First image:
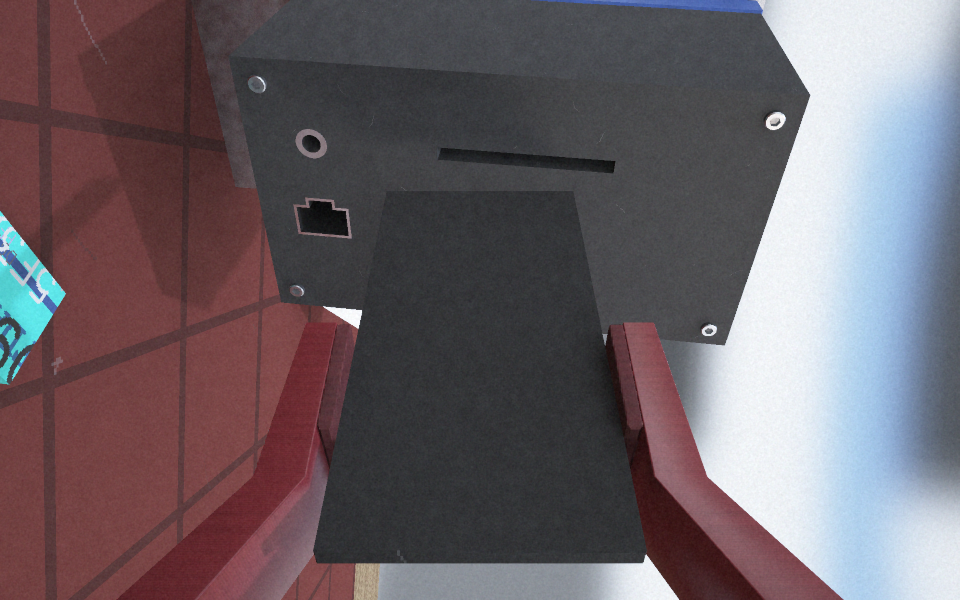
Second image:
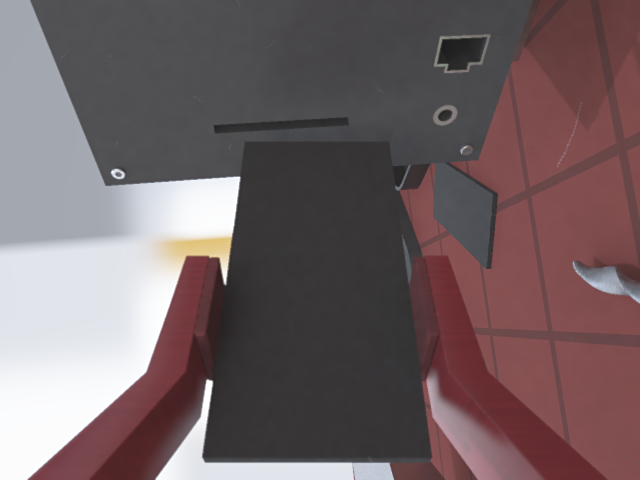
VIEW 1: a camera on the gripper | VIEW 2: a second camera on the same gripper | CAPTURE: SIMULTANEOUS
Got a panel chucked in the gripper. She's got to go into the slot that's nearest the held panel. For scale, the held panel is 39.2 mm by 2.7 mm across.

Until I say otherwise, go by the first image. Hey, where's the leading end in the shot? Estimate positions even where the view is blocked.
(480, 196)

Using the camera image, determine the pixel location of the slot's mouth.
(524, 160)

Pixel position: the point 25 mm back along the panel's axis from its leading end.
(480, 266)

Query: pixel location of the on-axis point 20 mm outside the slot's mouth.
(517, 208)

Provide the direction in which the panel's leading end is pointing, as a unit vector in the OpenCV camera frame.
[0.00, -0.64, 0.77]

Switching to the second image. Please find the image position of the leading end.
(317, 145)

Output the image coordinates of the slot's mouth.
(282, 125)

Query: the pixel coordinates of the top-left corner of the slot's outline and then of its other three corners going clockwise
(213, 125), (350, 116), (349, 125), (214, 133)

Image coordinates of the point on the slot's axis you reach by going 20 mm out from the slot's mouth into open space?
(288, 171)

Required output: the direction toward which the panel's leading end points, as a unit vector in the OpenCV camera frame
[0.00, -0.77, 0.64]

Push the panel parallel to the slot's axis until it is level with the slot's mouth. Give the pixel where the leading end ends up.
(311, 116)

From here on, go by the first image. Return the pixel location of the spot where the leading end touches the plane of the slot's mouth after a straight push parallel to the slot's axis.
(486, 167)

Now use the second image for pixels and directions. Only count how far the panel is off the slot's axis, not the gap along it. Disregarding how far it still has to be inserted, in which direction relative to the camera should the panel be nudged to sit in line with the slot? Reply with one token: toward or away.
away

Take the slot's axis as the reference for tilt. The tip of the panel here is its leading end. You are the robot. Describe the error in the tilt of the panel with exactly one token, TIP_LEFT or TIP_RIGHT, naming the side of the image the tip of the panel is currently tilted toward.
TIP_RIGHT

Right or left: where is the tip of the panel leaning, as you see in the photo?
right

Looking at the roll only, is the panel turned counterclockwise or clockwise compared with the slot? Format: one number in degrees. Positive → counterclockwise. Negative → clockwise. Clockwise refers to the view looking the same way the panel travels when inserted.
1

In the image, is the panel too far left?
No

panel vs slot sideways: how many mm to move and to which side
8.7 mm, left
